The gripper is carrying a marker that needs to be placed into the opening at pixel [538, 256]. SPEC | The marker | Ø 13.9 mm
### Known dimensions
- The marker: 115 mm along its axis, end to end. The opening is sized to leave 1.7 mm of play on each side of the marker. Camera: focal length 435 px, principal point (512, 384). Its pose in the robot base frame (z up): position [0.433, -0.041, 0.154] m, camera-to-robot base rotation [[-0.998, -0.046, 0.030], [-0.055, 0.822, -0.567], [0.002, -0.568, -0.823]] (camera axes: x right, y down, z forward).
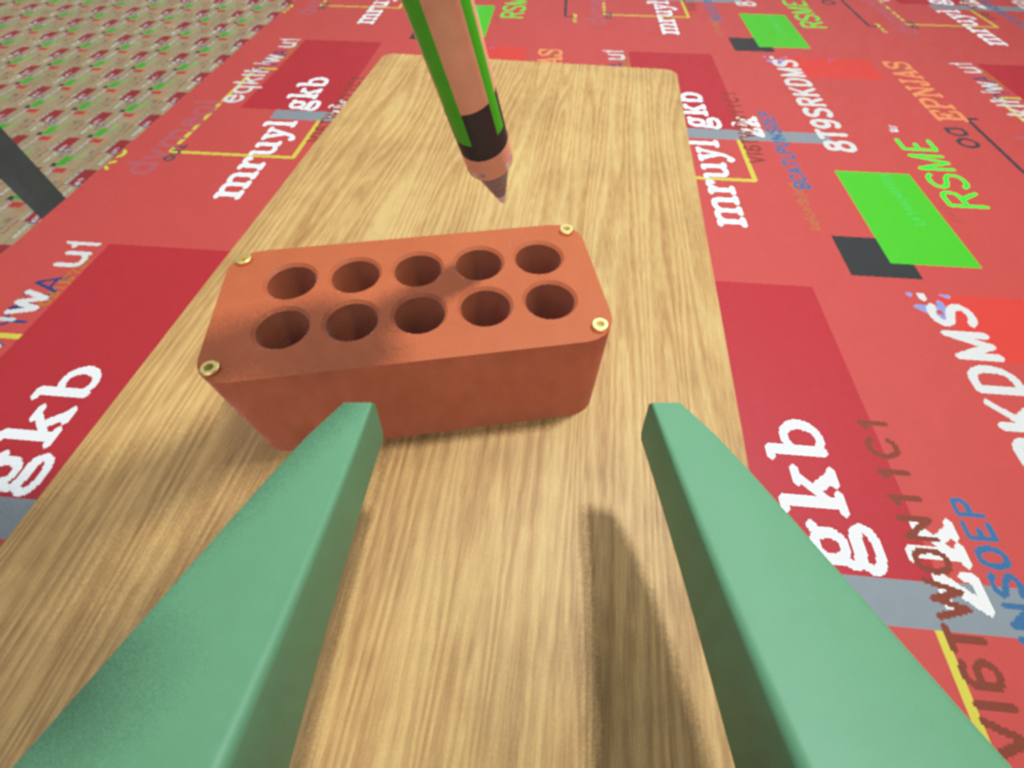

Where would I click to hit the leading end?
(502, 201)
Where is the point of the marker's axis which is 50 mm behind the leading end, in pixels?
(453, 50)
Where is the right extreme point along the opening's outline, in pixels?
(561, 257)
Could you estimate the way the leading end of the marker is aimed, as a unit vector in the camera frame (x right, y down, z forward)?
[0.20, 0.28, 0.94]
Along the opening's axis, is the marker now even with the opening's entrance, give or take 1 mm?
No
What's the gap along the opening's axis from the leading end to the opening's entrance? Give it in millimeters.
24 mm
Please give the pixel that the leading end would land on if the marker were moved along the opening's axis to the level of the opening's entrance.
(503, 259)
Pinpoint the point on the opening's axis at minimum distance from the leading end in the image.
(542, 199)
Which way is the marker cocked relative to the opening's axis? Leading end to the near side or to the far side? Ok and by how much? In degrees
Far side, 18°
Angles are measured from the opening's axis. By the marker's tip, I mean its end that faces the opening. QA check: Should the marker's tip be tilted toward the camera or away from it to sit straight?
The tip should be tilted 18° toward the camera.
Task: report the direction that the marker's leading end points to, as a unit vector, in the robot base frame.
[-0.18, -0.31, -0.93]
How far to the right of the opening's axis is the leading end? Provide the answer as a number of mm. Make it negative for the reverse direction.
-13
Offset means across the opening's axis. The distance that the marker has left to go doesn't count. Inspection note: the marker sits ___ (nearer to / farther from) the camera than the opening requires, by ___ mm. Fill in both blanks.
Nearer to, 2 mm
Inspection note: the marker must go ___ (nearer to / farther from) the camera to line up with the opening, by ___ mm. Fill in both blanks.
Farther from, 2 mm
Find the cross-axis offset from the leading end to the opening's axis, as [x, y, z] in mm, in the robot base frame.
[-12.8, -2.2, 0.0]
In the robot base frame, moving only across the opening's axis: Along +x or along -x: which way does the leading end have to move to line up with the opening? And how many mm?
-x, 13 mm
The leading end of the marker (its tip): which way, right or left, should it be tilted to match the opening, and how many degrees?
Left, 11°
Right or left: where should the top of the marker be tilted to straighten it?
right
